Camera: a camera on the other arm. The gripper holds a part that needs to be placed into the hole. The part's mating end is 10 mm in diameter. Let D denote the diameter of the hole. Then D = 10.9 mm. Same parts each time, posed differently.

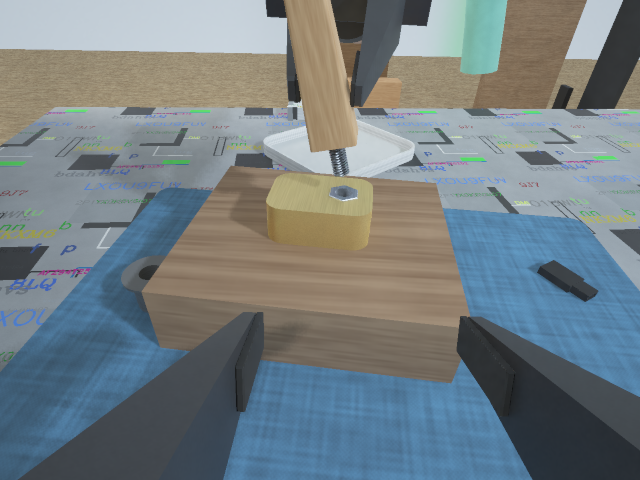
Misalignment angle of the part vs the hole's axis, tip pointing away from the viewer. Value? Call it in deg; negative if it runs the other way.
1
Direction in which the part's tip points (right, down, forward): [0.21, 0.78, 0.59]

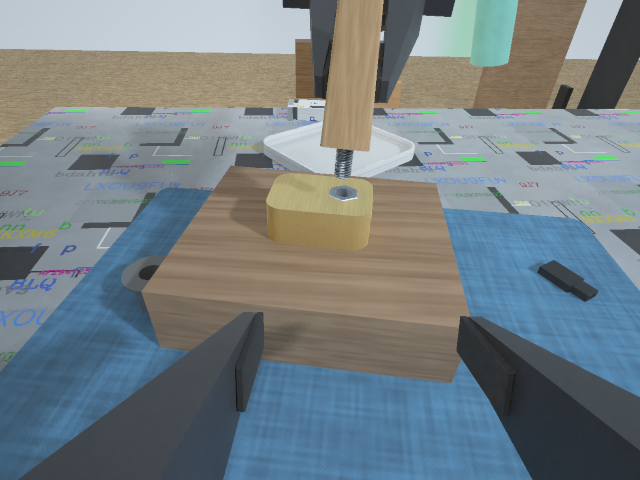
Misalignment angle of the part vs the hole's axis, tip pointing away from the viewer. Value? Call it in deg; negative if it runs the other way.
0
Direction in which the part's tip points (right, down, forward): [-0.06, 0.80, 0.60]

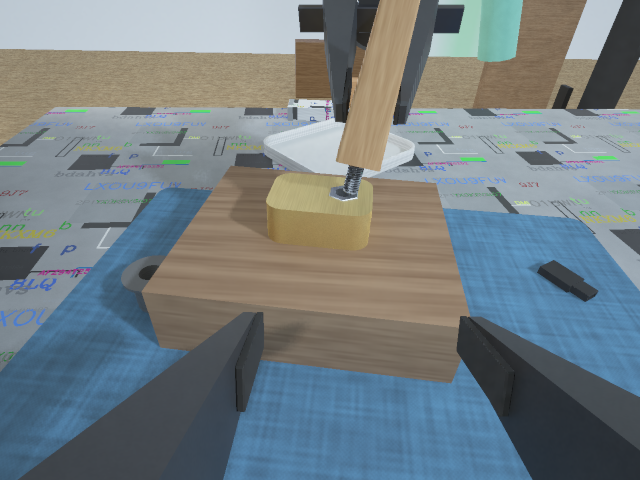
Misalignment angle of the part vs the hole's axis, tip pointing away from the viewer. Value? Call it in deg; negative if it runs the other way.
-3
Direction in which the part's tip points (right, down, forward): [-0.19, 0.81, 0.56]

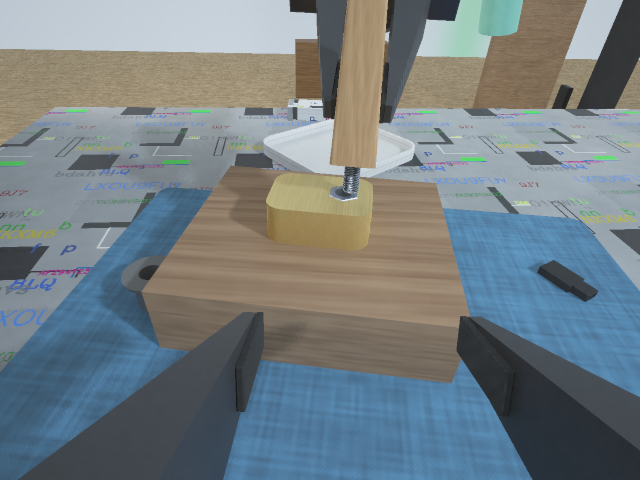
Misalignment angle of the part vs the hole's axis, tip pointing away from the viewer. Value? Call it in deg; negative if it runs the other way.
0
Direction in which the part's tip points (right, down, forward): [-0.03, 0.80, 0.60]

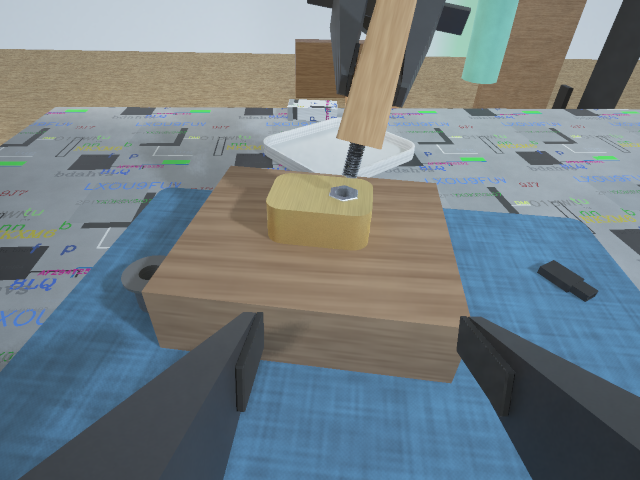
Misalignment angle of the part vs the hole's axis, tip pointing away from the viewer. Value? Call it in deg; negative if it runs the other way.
-12
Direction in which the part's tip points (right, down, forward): [-0.22, 0.88, 0.41]

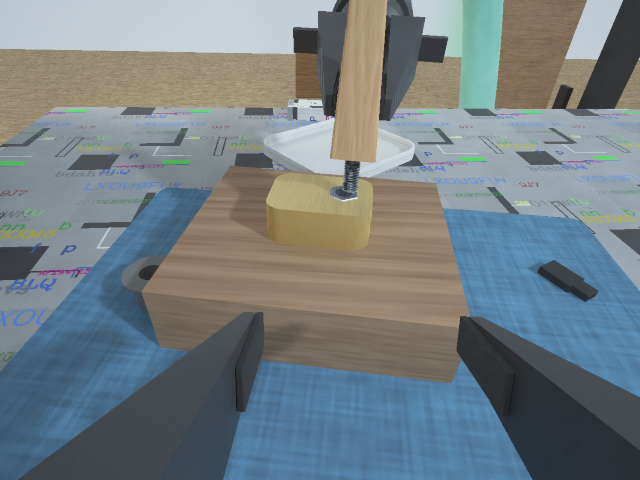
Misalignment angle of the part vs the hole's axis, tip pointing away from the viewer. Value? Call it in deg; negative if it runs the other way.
-10
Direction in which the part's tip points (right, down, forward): [-0.06, 0.89, 0.46]

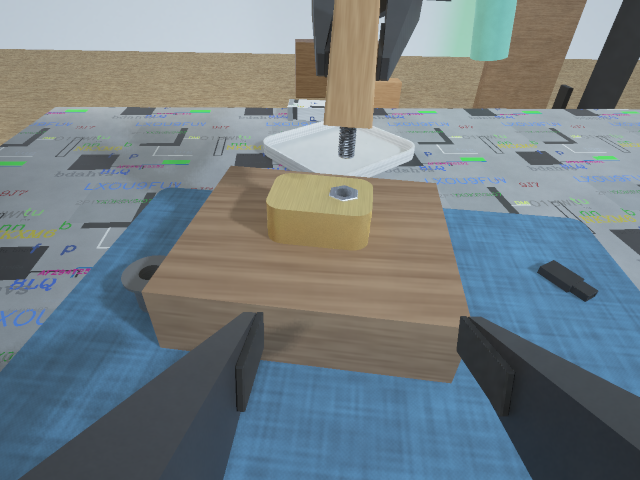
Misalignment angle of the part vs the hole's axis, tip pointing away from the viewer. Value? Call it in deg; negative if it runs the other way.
0
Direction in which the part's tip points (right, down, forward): [-0.03, 0.80, 0.60]

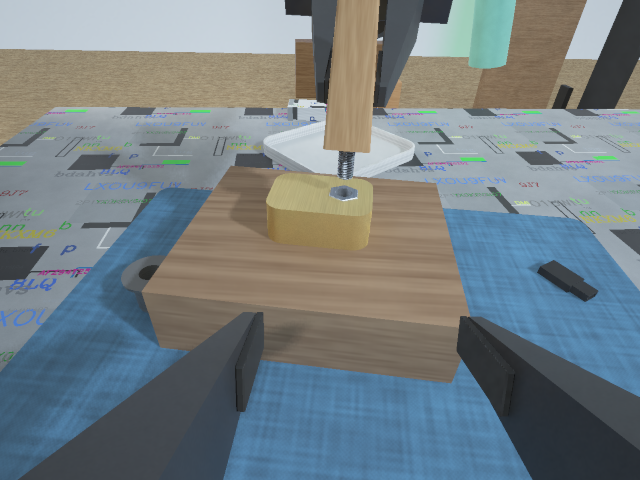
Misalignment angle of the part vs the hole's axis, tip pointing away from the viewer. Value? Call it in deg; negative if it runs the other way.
0
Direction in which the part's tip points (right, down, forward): [-0.03, 0.80, 0.60]
